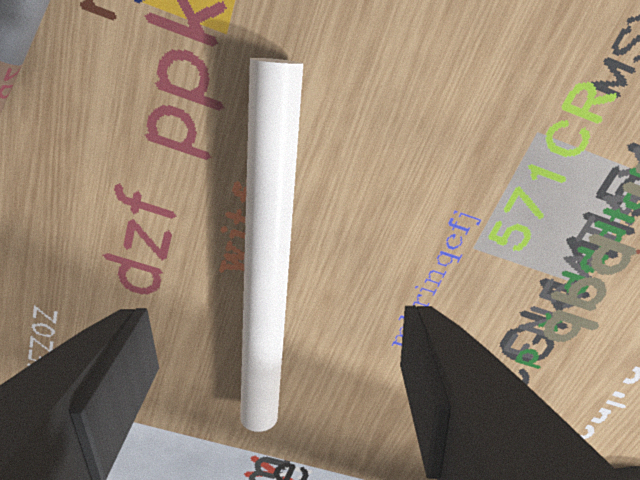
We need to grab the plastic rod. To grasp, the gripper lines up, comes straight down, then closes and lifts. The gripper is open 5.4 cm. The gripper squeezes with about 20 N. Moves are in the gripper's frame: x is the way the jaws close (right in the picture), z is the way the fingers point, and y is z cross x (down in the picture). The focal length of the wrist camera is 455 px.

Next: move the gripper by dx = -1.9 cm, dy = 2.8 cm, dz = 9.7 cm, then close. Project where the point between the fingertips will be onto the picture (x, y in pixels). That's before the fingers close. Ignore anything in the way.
[256, 252]

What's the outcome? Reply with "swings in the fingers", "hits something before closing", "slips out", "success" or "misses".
success

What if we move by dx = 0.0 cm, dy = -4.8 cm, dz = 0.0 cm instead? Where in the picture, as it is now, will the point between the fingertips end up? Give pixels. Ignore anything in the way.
[263, 111]

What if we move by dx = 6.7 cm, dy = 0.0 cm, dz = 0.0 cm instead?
[588, 333]
